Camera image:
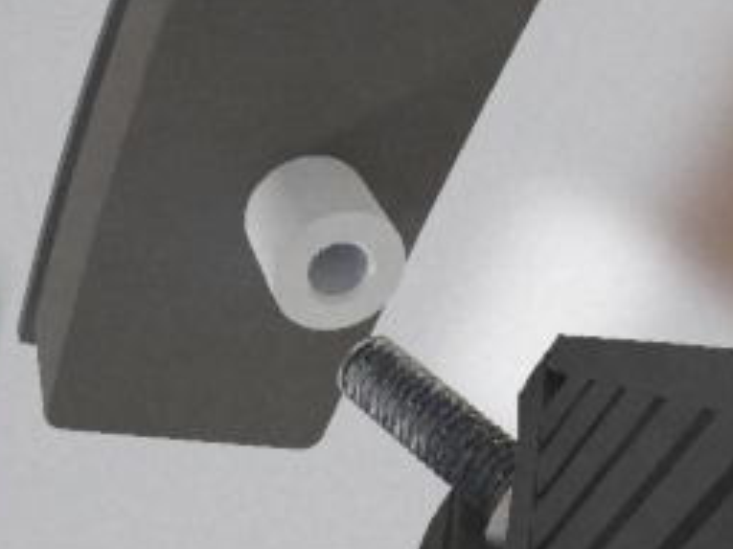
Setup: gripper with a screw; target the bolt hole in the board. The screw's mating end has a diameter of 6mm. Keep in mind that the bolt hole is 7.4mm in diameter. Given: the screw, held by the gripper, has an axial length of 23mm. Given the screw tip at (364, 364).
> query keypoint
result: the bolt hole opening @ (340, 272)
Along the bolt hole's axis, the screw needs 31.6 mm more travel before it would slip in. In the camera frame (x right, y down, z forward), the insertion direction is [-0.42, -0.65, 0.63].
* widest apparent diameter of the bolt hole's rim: 64 px
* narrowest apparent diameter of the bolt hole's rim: 50 px

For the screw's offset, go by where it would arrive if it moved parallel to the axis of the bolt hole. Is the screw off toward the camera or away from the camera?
toward the camera

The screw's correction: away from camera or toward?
Away from the camera.
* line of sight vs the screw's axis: 55 degrees

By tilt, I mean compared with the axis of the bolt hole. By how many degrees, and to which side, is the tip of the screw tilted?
18° to the left
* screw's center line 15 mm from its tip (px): (494, 472)
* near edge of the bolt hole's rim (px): (328, 250)
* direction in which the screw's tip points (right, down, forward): [-0.70, -0.56, 0.44]
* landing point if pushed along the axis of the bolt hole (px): (271, 183)
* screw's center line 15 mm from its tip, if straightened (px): (433, 494)

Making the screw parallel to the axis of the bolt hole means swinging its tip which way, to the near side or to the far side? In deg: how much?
far side, 10 degrees

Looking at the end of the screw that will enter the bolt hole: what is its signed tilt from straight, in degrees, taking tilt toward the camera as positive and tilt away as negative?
10°
